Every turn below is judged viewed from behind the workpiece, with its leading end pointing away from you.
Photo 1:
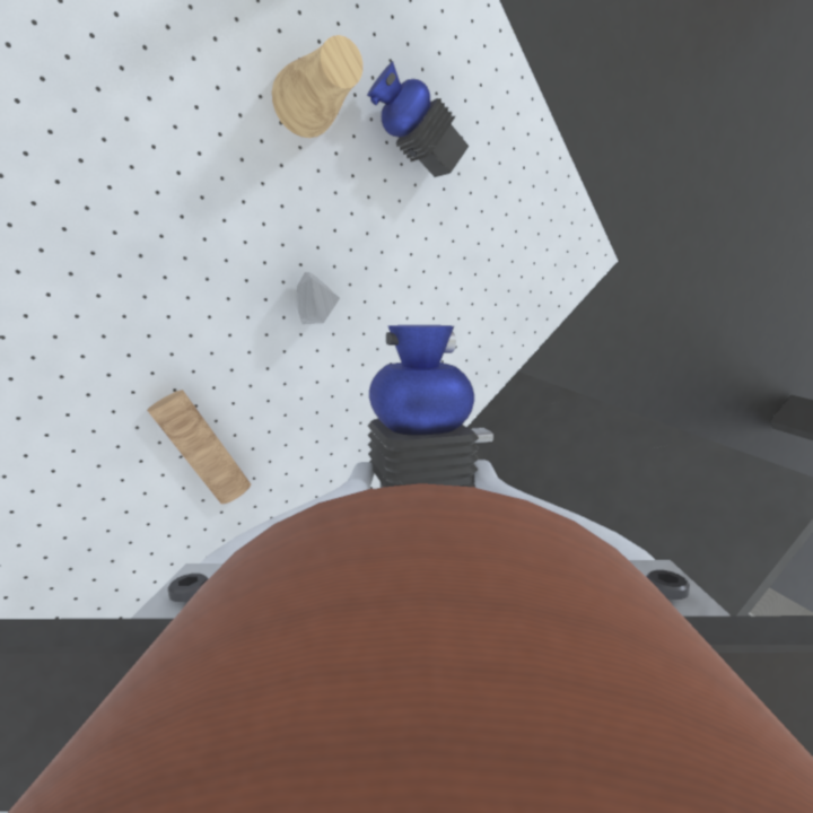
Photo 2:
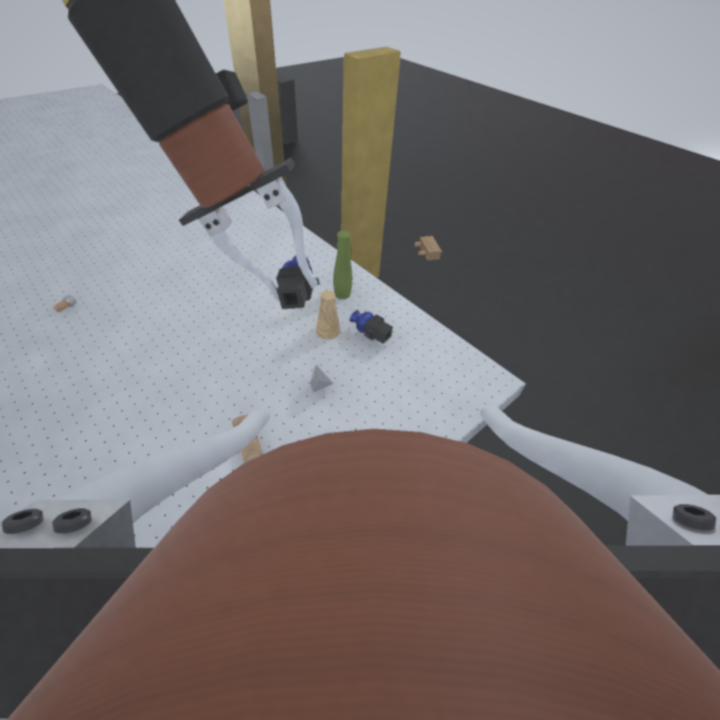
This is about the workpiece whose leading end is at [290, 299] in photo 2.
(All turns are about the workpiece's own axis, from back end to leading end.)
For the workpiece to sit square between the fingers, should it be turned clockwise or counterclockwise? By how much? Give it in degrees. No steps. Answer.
Clockwise, 18.1°

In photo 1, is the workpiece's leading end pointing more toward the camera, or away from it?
Away
